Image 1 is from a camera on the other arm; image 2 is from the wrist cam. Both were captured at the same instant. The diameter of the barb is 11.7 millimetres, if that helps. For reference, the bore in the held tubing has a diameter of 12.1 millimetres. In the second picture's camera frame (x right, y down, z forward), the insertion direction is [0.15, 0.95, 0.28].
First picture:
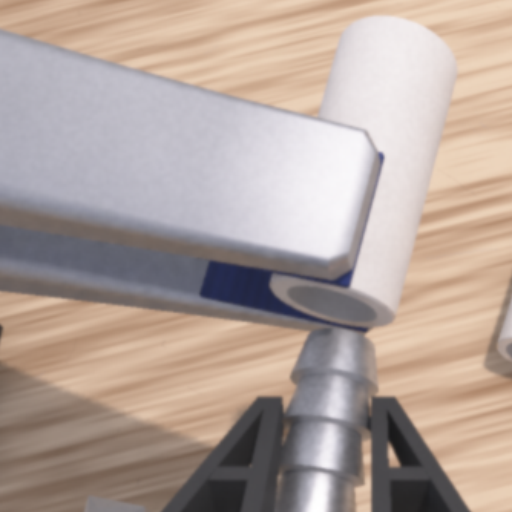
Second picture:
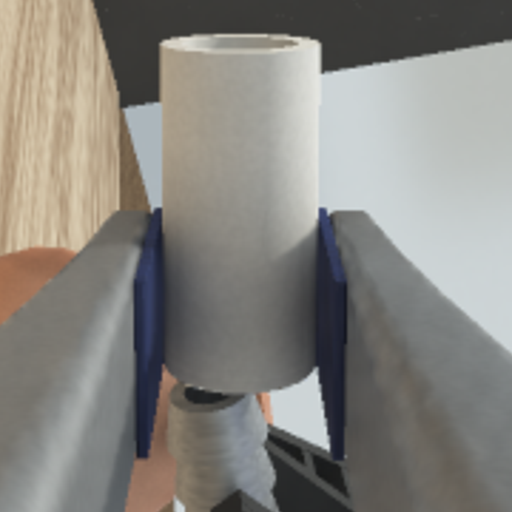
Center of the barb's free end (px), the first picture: [341, 343]
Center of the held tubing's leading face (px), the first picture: [332, 304]
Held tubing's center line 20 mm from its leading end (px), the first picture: [369, 164]
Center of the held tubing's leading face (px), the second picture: [240, 363]
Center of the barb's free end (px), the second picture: [209, 390]
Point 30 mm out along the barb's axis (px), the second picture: [167, 139]
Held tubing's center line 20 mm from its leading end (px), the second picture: [240, 186]
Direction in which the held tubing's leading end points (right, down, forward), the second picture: [0.00, 0.99, 0.17]
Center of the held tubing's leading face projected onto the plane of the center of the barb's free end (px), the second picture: [244, 391]
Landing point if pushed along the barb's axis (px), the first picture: [327, 329]
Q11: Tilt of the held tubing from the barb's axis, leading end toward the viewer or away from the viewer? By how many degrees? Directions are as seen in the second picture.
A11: Toward, 6°
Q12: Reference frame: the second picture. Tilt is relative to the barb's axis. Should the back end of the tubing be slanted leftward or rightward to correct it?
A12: It should be slanted leftward.
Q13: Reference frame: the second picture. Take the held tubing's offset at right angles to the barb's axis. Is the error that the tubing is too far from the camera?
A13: No
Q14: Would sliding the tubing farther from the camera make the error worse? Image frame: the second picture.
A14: No
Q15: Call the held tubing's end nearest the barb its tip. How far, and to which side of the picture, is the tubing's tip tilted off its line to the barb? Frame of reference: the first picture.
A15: 5° to the left
